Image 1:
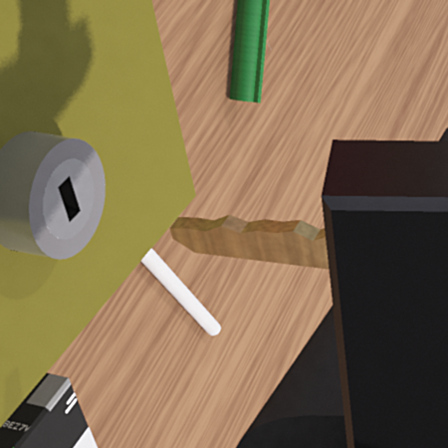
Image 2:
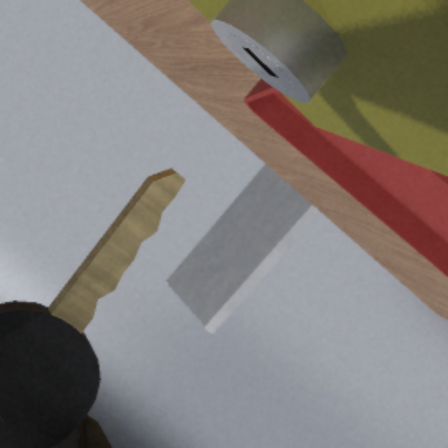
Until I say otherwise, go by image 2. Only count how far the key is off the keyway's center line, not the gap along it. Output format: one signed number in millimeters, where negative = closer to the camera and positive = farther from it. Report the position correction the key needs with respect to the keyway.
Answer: 2
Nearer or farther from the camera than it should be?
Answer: nearer
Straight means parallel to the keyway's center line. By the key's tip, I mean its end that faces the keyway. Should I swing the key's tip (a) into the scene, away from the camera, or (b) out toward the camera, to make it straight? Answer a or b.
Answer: a
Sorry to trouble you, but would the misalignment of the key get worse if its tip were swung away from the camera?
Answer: No
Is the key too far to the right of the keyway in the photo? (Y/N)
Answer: Y
